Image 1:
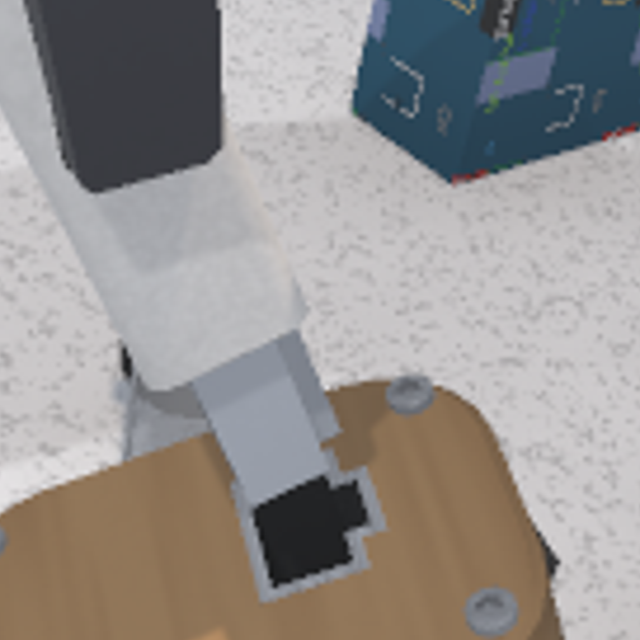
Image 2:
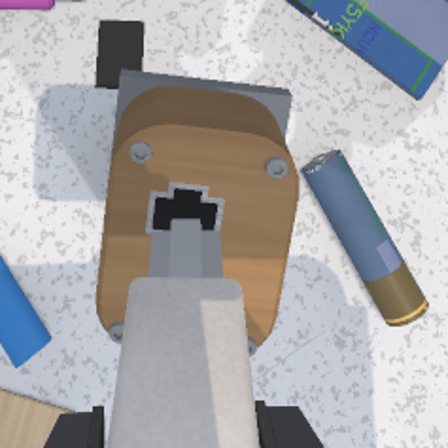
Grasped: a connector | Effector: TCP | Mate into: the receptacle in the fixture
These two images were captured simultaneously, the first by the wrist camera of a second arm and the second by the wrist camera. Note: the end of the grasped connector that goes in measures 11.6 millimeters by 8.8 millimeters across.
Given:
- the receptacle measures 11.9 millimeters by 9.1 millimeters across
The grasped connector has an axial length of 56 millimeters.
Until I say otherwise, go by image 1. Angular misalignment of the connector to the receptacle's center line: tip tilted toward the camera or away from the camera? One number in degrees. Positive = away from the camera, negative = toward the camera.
-2
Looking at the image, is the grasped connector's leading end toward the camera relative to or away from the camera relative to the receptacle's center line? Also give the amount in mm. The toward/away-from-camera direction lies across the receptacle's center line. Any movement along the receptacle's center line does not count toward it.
toward, 0.1 mm
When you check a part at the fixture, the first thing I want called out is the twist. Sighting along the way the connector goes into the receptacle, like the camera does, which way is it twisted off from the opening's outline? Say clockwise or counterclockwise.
counterclockwise
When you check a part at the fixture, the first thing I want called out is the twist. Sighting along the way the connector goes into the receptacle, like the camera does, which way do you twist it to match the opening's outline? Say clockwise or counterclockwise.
clockwise
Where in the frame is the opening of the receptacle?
(298, 523)
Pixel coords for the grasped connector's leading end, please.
(267, 446)
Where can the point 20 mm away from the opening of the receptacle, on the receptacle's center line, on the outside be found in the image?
(225, 346)
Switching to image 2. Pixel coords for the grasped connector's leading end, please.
(186, 246)
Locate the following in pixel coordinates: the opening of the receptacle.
(184, 216)
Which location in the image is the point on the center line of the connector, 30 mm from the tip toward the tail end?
(184, 402)
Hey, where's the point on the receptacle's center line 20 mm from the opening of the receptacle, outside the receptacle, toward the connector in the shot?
(188, 290)
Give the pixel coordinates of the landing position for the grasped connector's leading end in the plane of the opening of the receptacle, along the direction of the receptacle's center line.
(185, 215)
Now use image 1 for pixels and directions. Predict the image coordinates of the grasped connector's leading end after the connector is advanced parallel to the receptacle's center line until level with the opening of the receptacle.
(299, 524)
